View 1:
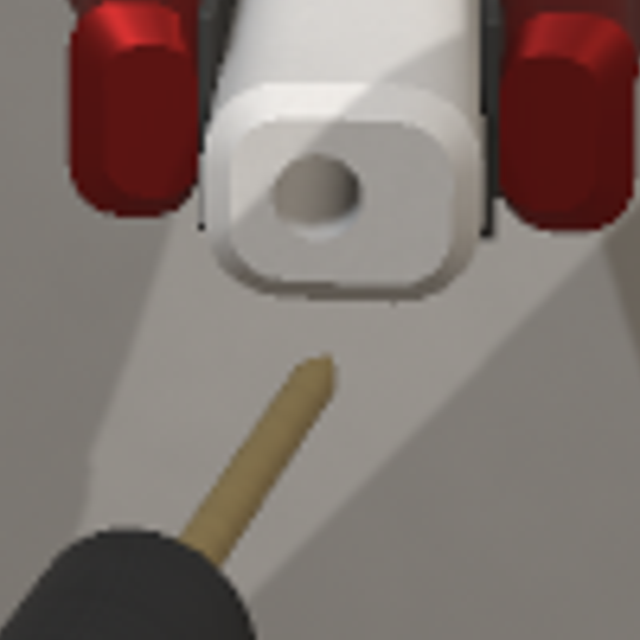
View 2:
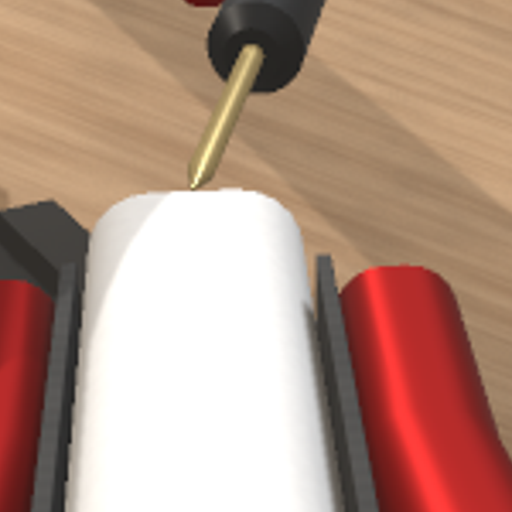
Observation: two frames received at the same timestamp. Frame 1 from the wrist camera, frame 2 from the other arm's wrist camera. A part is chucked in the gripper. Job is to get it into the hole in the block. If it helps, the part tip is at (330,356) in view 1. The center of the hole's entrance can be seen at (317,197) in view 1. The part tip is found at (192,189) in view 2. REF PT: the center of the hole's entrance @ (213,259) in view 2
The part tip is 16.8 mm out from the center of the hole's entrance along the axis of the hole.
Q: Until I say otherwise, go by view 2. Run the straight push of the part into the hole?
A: No. Swing the part's tail end 12° left, pivoting on its tip. Move the part 0.001 m right and 0.002 m towards the camera. Then push it straight in.
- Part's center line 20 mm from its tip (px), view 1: (221,520)
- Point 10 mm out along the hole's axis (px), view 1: (309,261)
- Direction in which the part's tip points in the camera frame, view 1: [0.38, -0.23, 0.90]
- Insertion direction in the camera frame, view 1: [0.18, -0.23, 0.96]
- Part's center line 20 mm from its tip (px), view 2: (234,94)
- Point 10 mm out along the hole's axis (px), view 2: (209,197)
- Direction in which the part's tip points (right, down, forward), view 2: [-0.18, 0.22, -0.96]
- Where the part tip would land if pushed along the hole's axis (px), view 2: (196,292)
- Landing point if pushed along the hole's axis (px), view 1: (341,241)
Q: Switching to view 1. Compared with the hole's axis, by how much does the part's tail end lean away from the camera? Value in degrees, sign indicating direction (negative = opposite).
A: +1
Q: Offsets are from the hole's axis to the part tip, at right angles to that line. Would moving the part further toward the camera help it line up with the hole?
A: Yes
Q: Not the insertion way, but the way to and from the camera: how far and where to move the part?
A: 2 mm closer to the camera
